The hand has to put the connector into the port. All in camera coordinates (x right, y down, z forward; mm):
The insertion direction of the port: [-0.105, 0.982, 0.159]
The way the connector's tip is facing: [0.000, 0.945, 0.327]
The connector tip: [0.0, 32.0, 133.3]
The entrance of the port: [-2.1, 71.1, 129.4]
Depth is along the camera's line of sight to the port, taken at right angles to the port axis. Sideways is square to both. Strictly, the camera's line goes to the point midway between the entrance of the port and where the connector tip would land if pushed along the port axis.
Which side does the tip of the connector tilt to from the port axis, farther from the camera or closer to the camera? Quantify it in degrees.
farther, 10°

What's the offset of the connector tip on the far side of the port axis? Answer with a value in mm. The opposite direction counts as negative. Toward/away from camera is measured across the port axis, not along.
9.9

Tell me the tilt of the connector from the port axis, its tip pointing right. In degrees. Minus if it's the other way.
5

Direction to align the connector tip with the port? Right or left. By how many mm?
right, 2.4 mm
